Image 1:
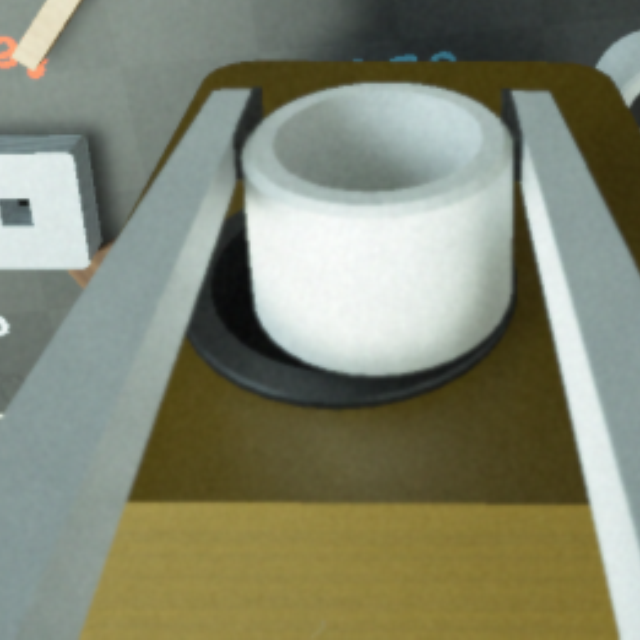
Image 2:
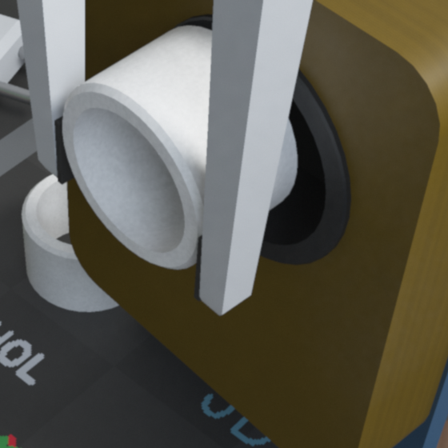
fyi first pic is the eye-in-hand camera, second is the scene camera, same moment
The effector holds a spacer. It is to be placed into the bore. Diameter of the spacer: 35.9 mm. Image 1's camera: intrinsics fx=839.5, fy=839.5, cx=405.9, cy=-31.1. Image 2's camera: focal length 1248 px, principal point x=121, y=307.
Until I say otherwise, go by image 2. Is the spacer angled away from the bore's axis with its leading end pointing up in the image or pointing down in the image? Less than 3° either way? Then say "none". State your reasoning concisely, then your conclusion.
Leading end at x=221, y=119
20 mm back along its center line: x=138, y=174
If it were straight, that would be at x=136, y=170
The difference has a component of 4.2 px down in the image
At about 5.9 px/mm, that's 4.2 / 5.9 = 0.7 mm
Its rear end leans asin(0.7 / 20) = 2° that way, so its leading end points up in the image
Final answer: none

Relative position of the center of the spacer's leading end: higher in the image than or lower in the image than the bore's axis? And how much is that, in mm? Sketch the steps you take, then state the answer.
Leading end at x=221, y=119, bore at x=242, y=146
Gap along the axis ≈ 0.8 mm
Pushed straight in, it lands at x=224, y=117
Its miss has a component of 34.0 px up in the image
Scale that way ≈ 5.66 px/mm
Offset = 34.0 / 5.66 = 6.0 mm
Final answer: Higher, 6.0 mm

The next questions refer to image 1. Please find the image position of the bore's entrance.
x=350, y=268

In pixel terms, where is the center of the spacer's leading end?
x=383, y=279

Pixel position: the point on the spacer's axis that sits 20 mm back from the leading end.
x=378, y=153

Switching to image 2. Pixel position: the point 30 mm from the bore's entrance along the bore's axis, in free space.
x=114, y=226

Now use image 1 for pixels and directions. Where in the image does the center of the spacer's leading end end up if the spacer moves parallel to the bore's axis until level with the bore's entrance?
x=383, y=284
